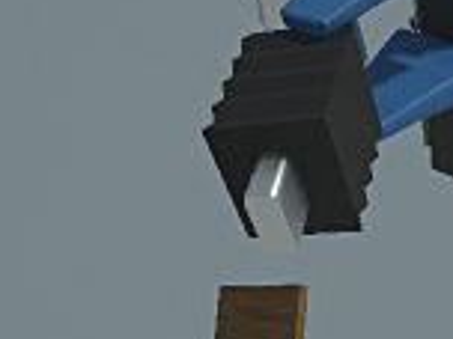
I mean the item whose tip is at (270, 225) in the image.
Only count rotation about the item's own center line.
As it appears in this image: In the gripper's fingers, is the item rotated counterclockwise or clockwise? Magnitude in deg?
Counterclockwise, 8 degrees
